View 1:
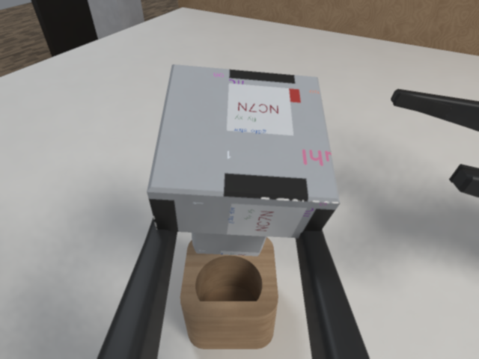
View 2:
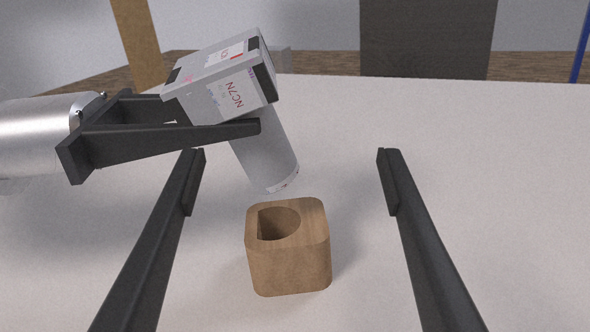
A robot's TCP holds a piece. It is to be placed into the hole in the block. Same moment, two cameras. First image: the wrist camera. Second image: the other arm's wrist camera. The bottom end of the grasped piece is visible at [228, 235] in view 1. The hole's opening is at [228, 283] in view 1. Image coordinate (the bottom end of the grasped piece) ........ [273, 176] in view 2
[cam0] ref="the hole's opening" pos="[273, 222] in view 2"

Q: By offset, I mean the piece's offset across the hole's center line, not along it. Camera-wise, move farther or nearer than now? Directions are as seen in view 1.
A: Nearer

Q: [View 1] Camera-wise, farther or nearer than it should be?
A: Farther

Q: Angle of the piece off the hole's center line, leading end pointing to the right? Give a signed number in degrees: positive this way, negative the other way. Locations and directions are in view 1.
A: -5

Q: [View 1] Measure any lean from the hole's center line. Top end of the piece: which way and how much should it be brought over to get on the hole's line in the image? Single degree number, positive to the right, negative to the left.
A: -5°

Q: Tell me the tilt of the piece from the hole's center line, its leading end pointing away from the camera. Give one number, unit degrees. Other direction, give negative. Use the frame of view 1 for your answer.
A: 16

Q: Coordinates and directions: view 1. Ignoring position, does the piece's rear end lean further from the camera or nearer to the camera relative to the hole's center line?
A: Nearer
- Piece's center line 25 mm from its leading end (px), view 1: [231, 213]
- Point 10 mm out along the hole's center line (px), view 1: [228, 273]
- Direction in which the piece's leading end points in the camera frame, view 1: [-0.10, 0.55, 0.83]
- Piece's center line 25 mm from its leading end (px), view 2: [258, 146]
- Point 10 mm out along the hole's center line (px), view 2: [271, 210]
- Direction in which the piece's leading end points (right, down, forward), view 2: [0.35, 0.76, 0.55]
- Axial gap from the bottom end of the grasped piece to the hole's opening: 37.3 mm
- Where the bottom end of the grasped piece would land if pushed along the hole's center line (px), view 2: [279, 221]
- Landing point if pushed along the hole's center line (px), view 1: [229, 276]

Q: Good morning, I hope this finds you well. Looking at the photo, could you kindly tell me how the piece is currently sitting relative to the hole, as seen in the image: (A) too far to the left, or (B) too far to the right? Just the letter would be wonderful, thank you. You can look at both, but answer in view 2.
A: B

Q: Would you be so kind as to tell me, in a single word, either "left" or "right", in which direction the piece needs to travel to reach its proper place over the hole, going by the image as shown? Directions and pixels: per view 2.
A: left
